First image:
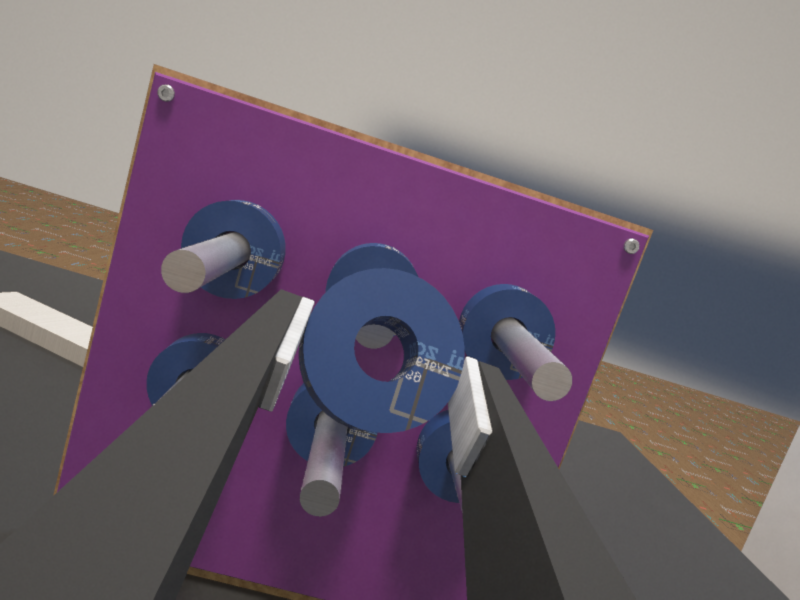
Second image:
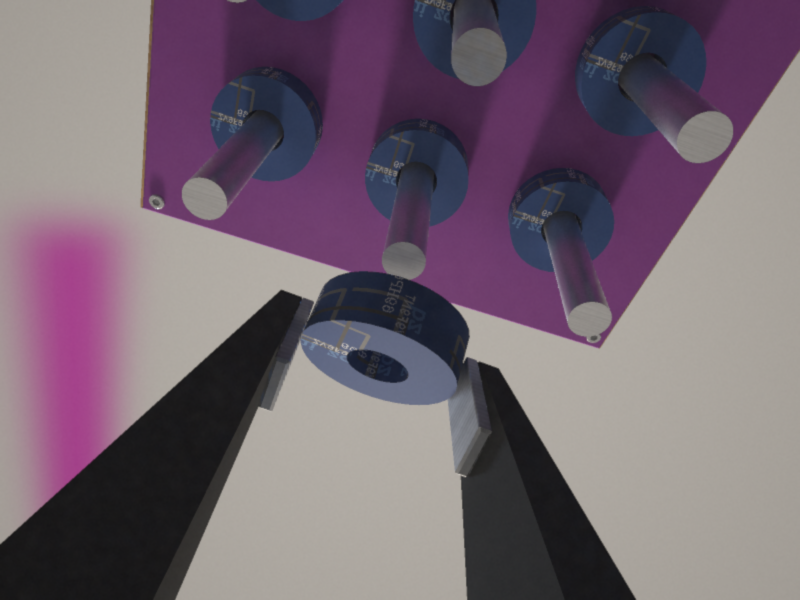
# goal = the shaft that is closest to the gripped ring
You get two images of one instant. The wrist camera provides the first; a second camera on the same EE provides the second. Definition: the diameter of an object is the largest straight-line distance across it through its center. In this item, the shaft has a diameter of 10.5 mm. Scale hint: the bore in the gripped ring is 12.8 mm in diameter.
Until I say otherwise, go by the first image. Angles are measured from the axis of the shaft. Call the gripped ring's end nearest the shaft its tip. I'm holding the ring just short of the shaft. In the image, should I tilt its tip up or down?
Up

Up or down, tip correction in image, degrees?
Up 21.6°

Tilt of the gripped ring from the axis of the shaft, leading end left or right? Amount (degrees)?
Left, 12.0 deg

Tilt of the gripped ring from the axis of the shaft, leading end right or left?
Left

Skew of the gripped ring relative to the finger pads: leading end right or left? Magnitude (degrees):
Left, 2.8 deg

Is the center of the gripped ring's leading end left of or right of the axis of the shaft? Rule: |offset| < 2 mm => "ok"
ok
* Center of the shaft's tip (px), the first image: (373, 328)
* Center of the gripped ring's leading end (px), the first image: (374, 354)
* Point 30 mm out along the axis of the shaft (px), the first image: (374, 363)
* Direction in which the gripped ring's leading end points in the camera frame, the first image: [-0.25, 0.19, 0.95]
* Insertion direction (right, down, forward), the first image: [-0.05, -0.19, 0.98]
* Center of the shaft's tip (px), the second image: (403, 261)
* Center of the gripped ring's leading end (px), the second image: (394, 318)
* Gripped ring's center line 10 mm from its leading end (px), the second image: (379, 360)
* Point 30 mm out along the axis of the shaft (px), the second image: (391, 339)
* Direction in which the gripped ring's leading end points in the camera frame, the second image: [0.28, -0.81, 0.52]
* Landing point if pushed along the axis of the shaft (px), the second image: (403, 261)
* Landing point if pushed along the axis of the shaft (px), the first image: (374, 328)

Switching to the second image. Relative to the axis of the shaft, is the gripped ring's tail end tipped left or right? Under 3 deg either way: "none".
Left

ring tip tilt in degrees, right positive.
8.9
